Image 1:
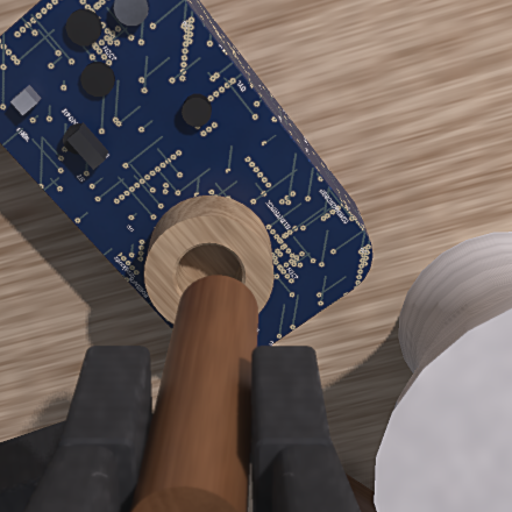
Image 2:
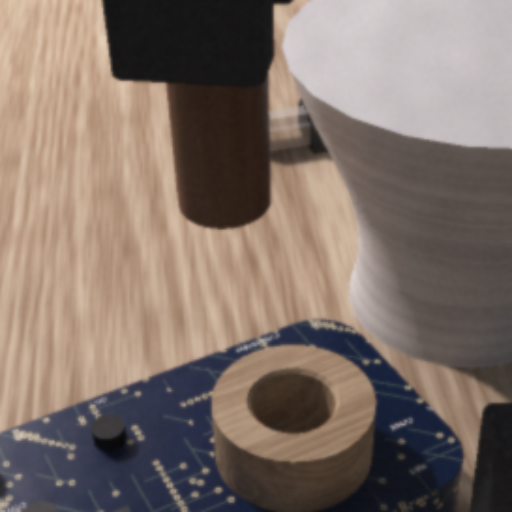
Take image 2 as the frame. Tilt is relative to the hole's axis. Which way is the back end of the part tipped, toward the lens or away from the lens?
Toward the lens

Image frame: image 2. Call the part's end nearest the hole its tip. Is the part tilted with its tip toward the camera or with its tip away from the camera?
It's tilted 3° with its tip away from the camera.

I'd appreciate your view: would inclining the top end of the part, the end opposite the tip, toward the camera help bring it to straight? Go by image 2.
No

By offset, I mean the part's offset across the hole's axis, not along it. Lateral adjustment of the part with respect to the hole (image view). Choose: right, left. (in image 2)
Right

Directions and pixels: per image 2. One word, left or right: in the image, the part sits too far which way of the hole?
left

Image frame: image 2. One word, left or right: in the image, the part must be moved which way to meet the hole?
right

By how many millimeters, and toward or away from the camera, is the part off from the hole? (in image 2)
4.7 mm away from the camera.

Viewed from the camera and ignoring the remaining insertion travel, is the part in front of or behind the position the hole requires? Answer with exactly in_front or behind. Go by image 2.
behind
